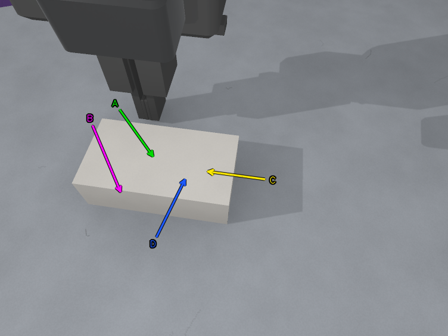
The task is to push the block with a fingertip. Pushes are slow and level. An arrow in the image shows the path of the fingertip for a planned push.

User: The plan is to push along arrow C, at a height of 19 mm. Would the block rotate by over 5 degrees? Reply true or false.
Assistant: false
